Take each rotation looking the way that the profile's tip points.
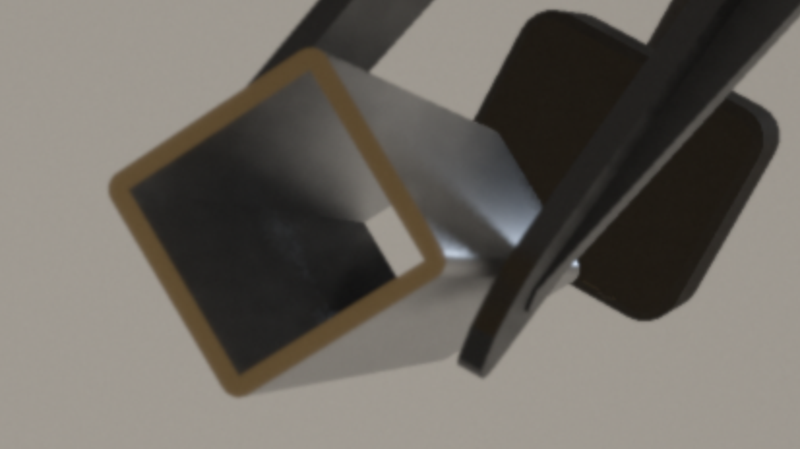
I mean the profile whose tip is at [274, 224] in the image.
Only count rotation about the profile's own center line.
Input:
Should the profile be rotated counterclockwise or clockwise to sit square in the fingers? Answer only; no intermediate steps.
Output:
clockwise
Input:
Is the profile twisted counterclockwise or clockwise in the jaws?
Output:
counterclockwise
